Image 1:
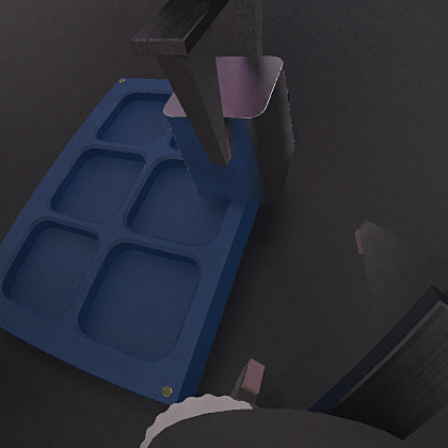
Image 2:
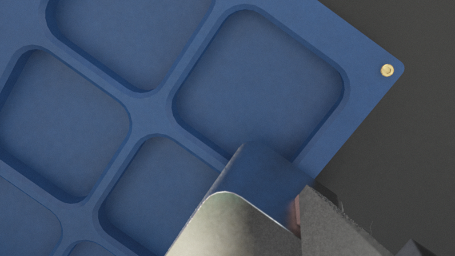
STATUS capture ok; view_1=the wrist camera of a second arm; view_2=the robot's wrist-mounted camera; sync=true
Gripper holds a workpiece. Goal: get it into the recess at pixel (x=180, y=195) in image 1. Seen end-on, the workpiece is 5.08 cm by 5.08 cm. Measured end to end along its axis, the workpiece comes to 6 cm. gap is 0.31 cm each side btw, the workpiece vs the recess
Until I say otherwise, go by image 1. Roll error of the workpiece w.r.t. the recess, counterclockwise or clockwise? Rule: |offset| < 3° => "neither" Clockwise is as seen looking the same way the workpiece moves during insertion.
neither
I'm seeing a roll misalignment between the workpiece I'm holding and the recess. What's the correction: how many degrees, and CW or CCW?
2° CW
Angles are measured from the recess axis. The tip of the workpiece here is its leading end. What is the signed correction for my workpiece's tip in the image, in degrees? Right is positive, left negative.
-3°
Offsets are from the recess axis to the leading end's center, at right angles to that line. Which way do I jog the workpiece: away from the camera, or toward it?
toward
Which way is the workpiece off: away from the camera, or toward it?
away
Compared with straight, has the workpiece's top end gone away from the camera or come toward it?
Away
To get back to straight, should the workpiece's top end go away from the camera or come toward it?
Toward
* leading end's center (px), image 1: x=246, y=166
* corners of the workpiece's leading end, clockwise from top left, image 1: x=220, y=135, x=296, y=139, x=279, y=205, x=193, y=196
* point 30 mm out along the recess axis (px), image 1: x=167, y=160
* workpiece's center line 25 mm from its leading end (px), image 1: x=238, y=136
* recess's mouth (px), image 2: x=170, y=214
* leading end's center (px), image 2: x=264, y=214
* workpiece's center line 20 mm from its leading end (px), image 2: x=259, y=235
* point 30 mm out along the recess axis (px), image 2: x=150, y=249
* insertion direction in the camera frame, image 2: [0.13, -0.24, 0.96]
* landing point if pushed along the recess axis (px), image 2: x=264, y=212
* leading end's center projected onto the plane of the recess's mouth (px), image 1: x=246, y=169
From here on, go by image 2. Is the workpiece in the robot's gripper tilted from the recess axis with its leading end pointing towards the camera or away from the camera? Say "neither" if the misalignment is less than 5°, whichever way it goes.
neither
